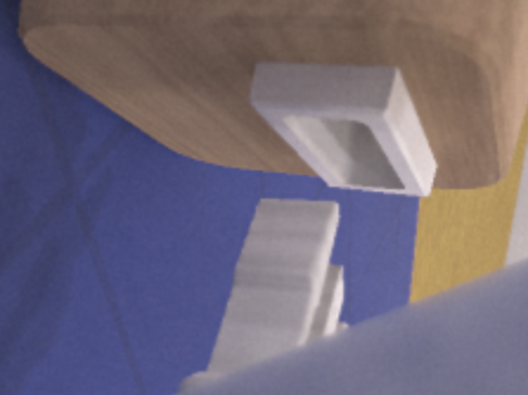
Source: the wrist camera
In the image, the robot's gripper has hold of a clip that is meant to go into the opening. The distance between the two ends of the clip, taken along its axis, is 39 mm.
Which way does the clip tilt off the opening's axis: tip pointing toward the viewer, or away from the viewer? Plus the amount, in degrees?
Away, 31°

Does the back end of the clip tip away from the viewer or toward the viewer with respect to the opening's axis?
Toward

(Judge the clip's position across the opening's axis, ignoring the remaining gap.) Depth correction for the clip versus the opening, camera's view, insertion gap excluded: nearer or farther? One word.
farther

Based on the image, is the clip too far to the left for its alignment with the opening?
Yes

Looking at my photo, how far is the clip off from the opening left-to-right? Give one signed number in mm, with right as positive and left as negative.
-1.8 mm

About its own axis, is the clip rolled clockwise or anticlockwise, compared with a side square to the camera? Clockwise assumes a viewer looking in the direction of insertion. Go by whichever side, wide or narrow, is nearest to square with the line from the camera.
Anticlockwise
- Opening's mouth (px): [350, 157]
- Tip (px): [308, 274]
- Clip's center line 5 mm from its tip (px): [298, 311]
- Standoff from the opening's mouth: 14.3 mm
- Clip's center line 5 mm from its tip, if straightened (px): [298, 319]
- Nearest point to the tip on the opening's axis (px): [322, 282]
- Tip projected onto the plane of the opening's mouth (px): [339, 138]
